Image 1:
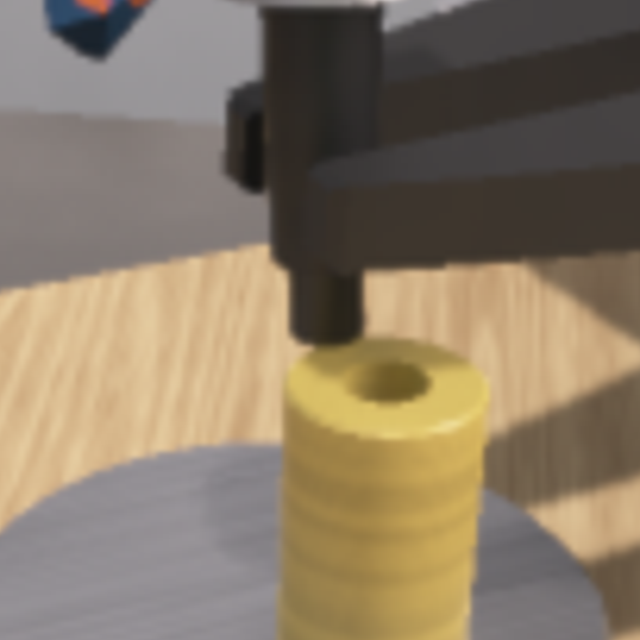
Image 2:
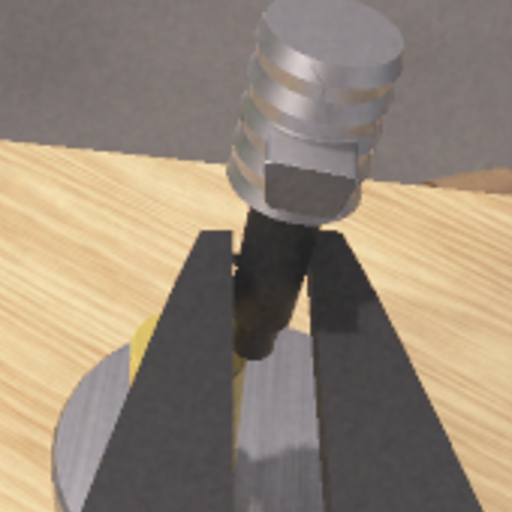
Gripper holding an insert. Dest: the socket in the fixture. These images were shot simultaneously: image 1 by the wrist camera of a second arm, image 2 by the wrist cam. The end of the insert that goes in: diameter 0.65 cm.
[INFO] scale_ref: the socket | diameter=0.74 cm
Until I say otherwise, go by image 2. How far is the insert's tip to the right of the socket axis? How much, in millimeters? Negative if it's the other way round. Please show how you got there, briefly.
Bottom at [251, 344], socket at [189, 346]
Gap along the axis ≈ 0.5 mm
Pushed straight in, it lands at [250, 347]
Its miss has a component of 61.0 px to the right
Scale that way ≈ 7.05 px/mm
Offset = 61.0 / 7.05 = 8.7 mm
So: +8.7
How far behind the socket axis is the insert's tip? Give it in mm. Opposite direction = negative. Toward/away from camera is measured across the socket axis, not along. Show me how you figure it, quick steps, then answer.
Image 2: bottom at [251, 344], socket at [189, 346]
Image 1: bottom at [327, 333], socket at [386, 381]
Let g be the gap along the axis, d the offset away from image 2's camera, and s the offset to the right in image 2
s ≈ 8.7 mm
In image 2 it looks 0.8 mm out along the axis: 0.7 g + 0.71 d - 0.03 s = 0.8
In image 1 it looks 3.8 mm out along the axis: 0.88 g - 0.24 d + 0.41 s = 3.8
Solving: g = 0.5 mm, d = 1.0 mm
So: +1.0
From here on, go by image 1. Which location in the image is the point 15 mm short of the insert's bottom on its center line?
[323, 160]
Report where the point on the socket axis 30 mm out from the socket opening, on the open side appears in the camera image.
[407, 20]
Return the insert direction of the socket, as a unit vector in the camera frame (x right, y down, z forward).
[0.01, 0.83, 0.55]
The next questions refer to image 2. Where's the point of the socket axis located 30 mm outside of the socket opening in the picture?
[201, 175]
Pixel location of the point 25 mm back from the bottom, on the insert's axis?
[287, 207]
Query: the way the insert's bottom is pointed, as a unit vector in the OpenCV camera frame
[-0.19, 0.74, 0.64]
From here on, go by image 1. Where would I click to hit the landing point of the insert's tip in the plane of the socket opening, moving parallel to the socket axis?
[326, 338]
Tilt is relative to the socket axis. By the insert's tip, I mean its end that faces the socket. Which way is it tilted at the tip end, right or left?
right
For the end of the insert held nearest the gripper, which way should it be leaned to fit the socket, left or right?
right
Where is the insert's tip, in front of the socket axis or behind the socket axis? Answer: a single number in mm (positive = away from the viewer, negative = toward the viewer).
+7.1
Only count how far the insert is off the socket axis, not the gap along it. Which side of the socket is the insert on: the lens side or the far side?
the far side
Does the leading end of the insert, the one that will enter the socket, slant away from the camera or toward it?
toward
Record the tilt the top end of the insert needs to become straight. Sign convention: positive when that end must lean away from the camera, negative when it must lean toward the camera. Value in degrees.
-5°
